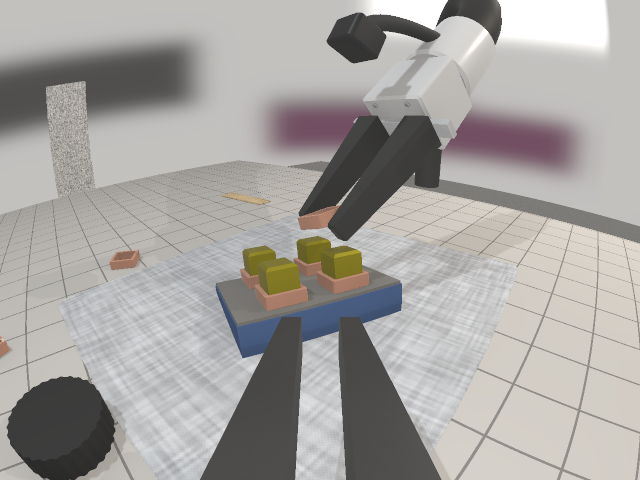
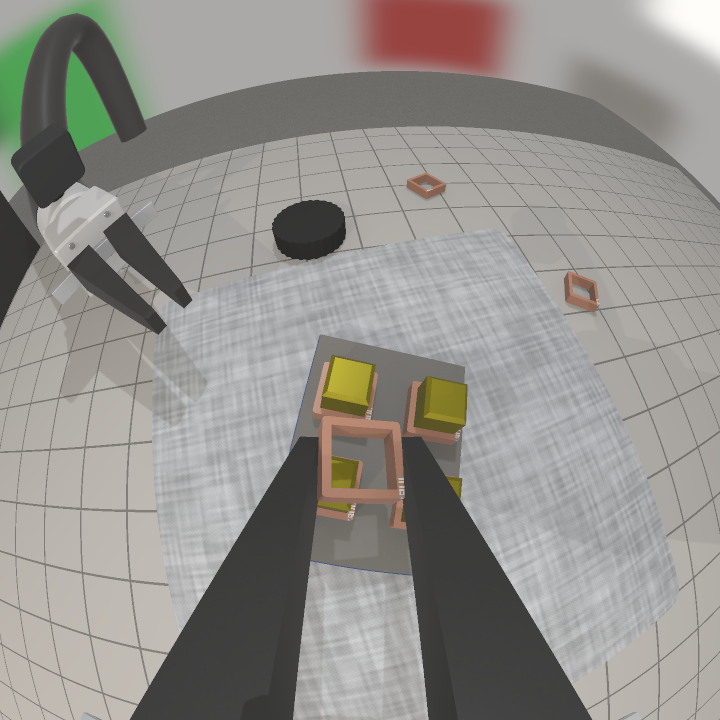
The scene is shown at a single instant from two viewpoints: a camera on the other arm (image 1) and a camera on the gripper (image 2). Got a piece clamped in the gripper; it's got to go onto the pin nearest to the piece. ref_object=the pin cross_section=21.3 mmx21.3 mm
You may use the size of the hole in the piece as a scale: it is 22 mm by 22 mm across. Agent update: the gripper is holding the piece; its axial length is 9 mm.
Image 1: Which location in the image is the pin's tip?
[340, 249]
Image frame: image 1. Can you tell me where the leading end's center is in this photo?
[326, 223]
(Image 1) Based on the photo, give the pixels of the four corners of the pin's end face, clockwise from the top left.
[323, 249], [344, 245], [357, 249], [335, 254]
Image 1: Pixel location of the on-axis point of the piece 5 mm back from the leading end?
[324, 216]
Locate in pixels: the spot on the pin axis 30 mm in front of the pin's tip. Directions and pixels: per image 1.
[336, 206]
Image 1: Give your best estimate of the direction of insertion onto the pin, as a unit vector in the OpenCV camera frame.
[0.09, 0.97, 0.21]
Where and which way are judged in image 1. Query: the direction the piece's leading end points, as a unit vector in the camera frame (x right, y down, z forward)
[0.28, 0.95, 0.17]
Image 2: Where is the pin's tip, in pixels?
[329, 480]
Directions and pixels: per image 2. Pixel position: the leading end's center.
[356, 465]
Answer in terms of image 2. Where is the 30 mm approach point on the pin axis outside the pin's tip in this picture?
[334, 468]
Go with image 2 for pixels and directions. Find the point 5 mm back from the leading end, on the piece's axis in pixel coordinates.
[360, 460]
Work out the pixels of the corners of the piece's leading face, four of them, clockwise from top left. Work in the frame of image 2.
[317, 426], [390, 432], [396, 503], [317, 502]
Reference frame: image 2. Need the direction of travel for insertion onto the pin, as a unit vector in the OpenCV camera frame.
[-0.14, 0.46, 0.88]
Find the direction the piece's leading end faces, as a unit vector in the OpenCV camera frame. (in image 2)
[-0.27, 0.57, 0.78]
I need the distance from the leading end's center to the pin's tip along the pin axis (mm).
18
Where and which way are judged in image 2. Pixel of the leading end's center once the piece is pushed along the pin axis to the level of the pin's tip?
[350, 472]
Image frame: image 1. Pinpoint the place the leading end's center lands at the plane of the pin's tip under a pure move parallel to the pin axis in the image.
[328, 248]
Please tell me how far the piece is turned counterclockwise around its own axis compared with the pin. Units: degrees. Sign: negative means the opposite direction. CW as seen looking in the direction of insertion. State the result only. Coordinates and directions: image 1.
10
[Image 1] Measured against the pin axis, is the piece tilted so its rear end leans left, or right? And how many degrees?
11° left
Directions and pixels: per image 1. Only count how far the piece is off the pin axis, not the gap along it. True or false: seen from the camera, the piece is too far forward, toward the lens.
False
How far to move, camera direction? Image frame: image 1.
5 mm toward the camera.
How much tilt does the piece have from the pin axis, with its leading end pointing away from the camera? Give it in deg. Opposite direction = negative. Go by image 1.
-2
